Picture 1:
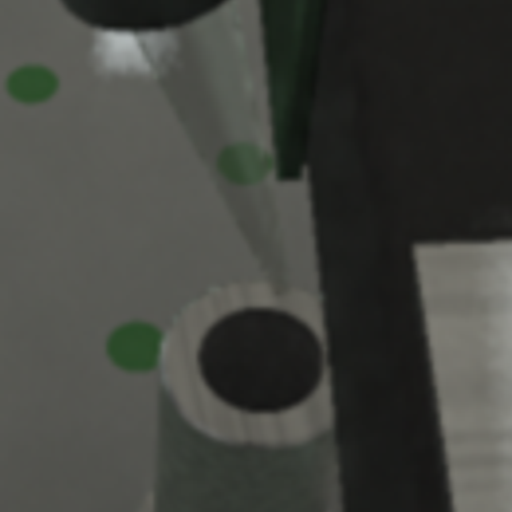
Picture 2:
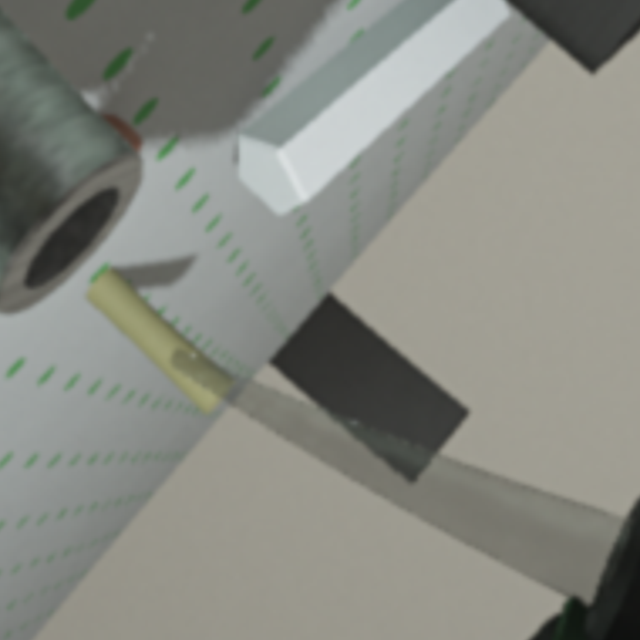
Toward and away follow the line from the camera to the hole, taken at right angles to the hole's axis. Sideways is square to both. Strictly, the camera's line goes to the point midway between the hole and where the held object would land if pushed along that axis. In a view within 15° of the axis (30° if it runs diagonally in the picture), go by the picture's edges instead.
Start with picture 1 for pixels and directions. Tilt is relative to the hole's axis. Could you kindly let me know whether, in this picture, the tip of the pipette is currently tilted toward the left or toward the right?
The tip is tilted toward the right.

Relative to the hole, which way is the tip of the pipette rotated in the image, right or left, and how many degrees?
Right, 16 degrees

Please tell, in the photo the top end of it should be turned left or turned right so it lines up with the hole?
right

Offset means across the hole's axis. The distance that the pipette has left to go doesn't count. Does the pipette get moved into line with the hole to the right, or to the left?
left

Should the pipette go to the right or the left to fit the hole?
It should go to the left.

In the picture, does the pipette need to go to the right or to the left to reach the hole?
It needs to go to the left.

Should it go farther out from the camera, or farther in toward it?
Farther out from the camera, 1 mm.

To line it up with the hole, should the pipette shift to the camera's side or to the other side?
the other side
